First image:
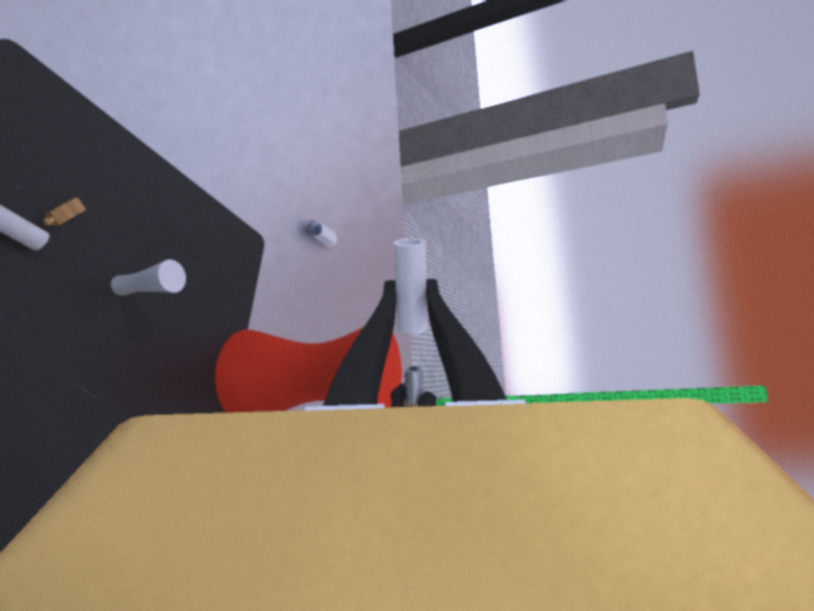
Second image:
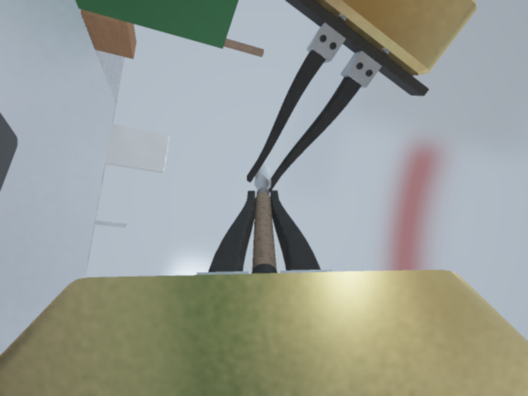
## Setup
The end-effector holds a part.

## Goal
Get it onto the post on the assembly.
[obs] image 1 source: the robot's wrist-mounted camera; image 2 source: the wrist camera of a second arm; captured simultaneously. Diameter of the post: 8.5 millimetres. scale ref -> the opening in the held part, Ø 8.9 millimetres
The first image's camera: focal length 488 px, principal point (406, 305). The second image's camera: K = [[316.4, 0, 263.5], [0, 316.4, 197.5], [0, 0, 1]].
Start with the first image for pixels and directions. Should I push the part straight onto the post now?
Yes. It's lined up and straight, so push it straight on.
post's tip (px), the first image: (413, 368)
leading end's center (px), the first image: (412, 328)
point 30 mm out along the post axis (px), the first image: (411, 303)
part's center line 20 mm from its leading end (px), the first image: (410, 282)
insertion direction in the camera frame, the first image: [0.03, 0.93, 0.36]
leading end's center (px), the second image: (262, 183)
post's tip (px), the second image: (262, 191)
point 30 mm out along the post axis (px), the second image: (262, 179)
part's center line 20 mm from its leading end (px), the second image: (262, 176)
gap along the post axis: 18.8 mm
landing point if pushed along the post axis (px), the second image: (262, 191)
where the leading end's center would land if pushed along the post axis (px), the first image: (413, 369)
